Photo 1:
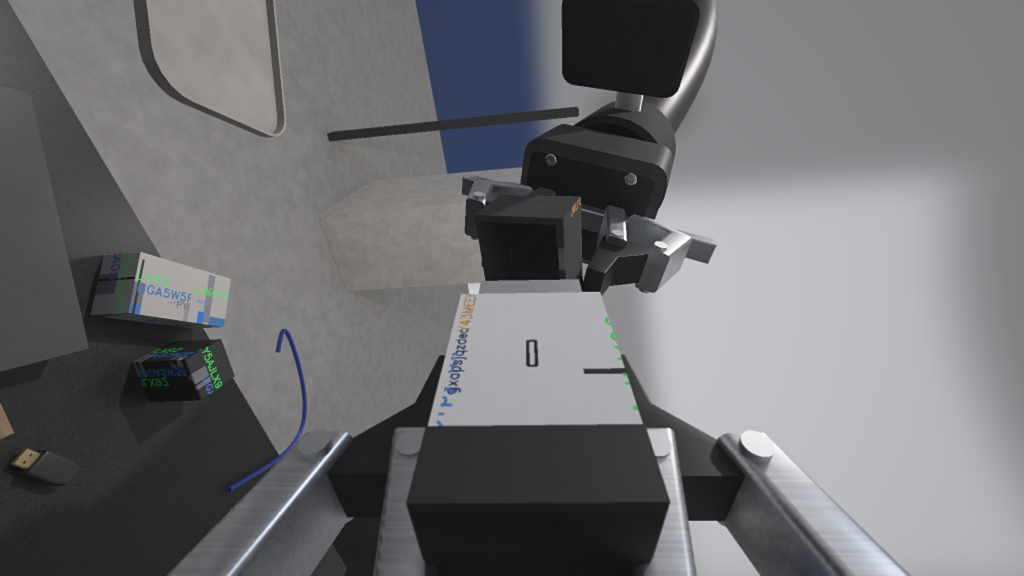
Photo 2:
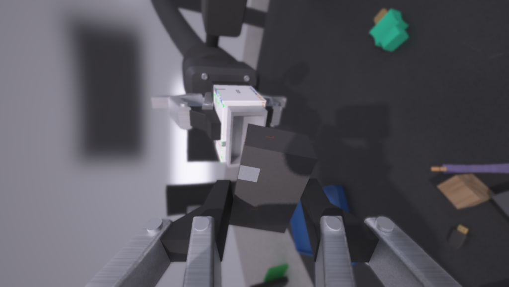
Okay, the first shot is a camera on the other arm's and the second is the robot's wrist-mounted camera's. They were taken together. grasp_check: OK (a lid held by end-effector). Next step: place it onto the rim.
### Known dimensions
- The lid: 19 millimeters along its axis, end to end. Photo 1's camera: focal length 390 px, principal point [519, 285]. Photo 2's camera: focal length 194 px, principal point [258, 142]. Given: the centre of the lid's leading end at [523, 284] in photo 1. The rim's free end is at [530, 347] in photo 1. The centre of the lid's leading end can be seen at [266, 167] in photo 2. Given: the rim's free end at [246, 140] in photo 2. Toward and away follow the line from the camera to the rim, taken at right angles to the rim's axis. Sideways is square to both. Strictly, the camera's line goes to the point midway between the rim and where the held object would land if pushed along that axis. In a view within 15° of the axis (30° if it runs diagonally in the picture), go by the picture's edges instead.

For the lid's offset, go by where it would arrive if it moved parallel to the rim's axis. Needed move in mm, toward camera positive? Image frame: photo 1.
-1 mm
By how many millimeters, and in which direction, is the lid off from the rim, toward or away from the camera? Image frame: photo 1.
1 mm toward the camera
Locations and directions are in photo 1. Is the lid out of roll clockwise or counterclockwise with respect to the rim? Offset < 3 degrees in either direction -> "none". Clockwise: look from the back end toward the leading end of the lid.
Clockwise
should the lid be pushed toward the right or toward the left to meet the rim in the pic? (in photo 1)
toward the right
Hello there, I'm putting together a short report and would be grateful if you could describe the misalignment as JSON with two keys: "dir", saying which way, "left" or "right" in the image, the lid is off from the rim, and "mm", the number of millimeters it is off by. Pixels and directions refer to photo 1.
{"dir": "left", "mm": 1}
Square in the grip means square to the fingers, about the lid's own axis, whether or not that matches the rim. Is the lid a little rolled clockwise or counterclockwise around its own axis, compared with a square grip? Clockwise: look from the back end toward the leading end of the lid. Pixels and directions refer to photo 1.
Clockwise
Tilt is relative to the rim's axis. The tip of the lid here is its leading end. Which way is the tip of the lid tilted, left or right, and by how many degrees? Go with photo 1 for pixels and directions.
Left, 21.5 degrees
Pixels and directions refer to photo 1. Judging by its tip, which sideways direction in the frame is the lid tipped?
Left
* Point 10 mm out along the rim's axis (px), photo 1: [529, 323]
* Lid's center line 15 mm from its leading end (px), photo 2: [267, 189]
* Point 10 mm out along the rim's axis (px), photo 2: [252, 150]
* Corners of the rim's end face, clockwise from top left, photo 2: [231, 111], [267, 111], [259, 163], [228, 167]
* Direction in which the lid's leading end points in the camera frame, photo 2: [0.02, -0.50, 0.86]
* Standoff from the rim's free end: 2.8 cm
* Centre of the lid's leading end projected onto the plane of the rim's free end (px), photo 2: [249, 139]
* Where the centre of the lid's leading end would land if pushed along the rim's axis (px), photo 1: [524, 343]
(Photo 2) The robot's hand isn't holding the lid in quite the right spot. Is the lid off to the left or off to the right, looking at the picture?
It's off to the right.
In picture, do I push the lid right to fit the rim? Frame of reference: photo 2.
No
